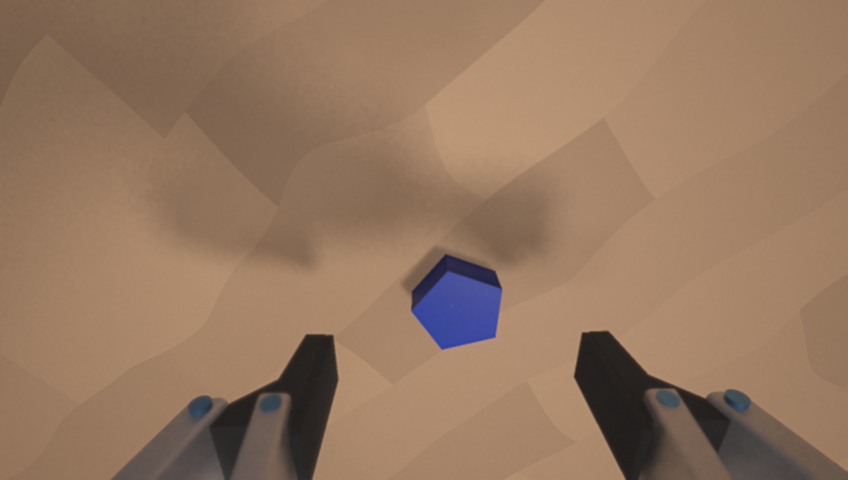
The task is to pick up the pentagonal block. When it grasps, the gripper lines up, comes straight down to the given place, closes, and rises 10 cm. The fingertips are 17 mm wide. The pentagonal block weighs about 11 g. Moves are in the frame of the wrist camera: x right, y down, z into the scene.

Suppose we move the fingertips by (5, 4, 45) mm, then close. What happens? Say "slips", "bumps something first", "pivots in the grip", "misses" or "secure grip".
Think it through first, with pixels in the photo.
Open fingertips: (372, 334) and (544, 332)
Their height above the table: 9 mm
Way in: clear.
The fingers overlap it by 6 mm from their tips.
Width at the pads: 28 mm
Once gripped, the pads press on it about 20° from head-on.
Weight: about 11 g
Center of mass: (458, 302), 11 mm horizontally from the middle of where it's gripped
The pads can hold that.
Answer: secure grip
